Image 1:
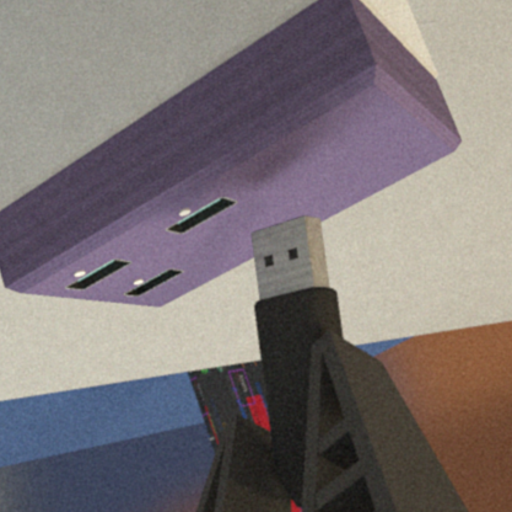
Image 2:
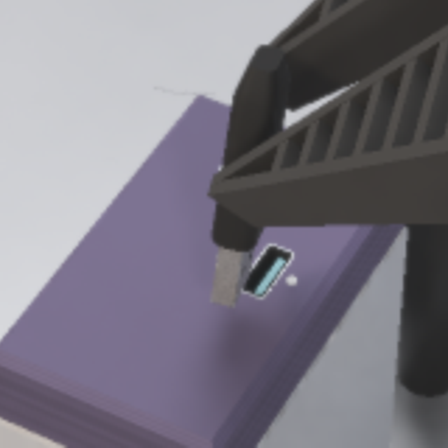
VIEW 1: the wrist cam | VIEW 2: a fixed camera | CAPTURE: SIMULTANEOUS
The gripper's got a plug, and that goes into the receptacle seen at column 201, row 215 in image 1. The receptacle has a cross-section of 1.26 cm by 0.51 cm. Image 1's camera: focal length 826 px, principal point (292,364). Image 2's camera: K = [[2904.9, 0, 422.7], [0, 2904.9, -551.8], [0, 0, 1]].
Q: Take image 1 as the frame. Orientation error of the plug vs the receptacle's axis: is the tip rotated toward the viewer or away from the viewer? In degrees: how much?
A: 6° toward
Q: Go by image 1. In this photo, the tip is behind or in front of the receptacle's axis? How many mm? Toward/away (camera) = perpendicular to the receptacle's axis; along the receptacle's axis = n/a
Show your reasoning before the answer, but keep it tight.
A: Image 1: tip at (284,224), receptacle at (201,215)
Image 2: tip at (230,287), receptacle at (266,271)
Let g be the gap along the axis, d the offset away from image 1's camera, and s the offset to the right in image 1
s ≈ 13.1 mm
In image 1 it looks 5.9 mm out along the axis: 0.93 g + 0.36 d - 0.02 s = 5.9
In image 2 it looks -6.3 mm across the axis (right is positive): -0.63 d - 0.77 s = -6.3
Solving: g = 9.0 mm, d = -6.0 mm
Answer: 6.0 mm in front
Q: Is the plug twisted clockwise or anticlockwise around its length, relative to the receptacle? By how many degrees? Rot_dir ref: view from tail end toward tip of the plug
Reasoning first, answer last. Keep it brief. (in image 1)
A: Across its tip, its midline runs from (258,233) to (312,216)
Matched to the receptacle, that would run from (254,232) to (317,216)
So it's rolled about 12° anticlockwise
Answer: 12° anticlockwise
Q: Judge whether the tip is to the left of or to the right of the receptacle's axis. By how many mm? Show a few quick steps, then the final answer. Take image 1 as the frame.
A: Tip at (284,224), receptacle at (201,215)
Gap along the axis ≈ 8.9 mm
Pushed straight in, it lands at (267,177)
Its miss has a component of 75.2 px to the right
Scale that way ≈ 5.76 px/mm
Offset = 75.2 / 5.76 = 13.1 mm
Answer: 13.1 mm right
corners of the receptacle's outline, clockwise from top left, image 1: (165,229), (221,197), (236,202), (182,233)
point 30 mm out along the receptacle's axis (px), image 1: (256,373)
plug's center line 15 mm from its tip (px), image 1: (296,313)
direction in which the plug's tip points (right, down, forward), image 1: [-0.13, -0.99, 0.06]
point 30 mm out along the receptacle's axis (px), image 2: (272,151)
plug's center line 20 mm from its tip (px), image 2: (245,191)
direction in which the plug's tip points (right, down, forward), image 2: [-0.16, 0.94, 0.29]
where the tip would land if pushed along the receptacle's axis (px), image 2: (229,322)
